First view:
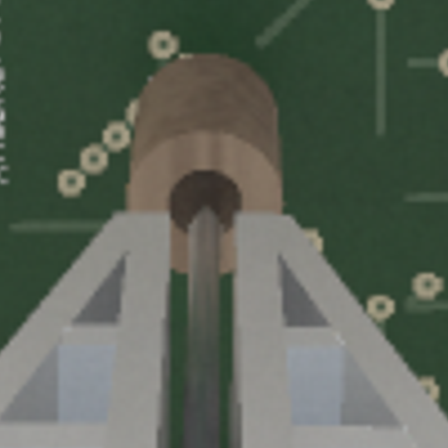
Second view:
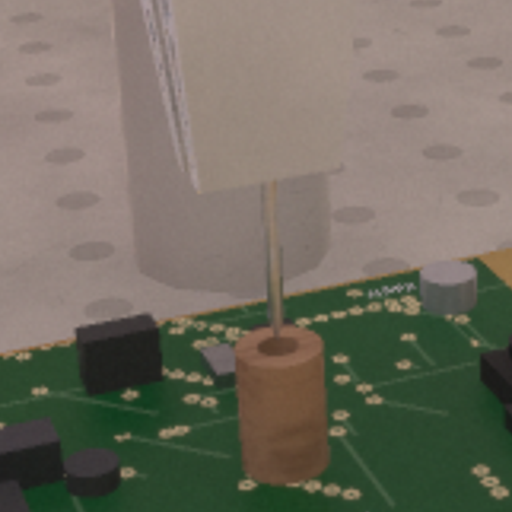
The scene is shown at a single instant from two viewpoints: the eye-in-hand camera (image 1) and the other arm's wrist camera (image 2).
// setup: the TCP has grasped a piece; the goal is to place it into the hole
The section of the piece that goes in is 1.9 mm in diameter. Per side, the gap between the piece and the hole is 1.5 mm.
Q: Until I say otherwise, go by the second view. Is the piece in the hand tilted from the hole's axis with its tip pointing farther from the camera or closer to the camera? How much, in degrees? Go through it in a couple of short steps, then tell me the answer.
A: Tip at (277, 339)
10 mm back along its center line: (272, 259)
If it were straight, that would be at (271, 259)
The difference has a component of 0.1 px closer to the camera
At about 3.8 px/mm, that's 0.1 / 3.8 = 0.0 mm
Its back end leans asin(0.0 / 10) = 0° that way
So: 0°

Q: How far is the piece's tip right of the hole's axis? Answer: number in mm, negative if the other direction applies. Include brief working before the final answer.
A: Tip at (277, 339), hole at (278, 346)
Gap along the axis ≈ 0.9 mm
Pushed straight in, it lands at (277, 346)
Its miss has a component of 0.9 px left
Scale that way ≈ 8.82 px/mm
Offset = 0.9 / 8.82 = 0.1 mm
So: -0.1

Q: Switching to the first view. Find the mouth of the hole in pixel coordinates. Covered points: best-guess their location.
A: (205, 204)

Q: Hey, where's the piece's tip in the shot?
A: (206, 208)

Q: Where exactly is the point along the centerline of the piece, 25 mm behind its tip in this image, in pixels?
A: (201, 393)

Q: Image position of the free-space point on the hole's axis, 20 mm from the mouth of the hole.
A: (203, 342)

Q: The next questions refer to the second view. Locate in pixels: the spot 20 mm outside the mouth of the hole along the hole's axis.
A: (268, 184)

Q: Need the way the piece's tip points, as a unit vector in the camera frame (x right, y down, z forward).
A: [0.03, 0.93, 0.37]

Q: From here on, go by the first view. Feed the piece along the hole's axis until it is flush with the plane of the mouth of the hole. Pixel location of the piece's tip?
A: (206, 203)
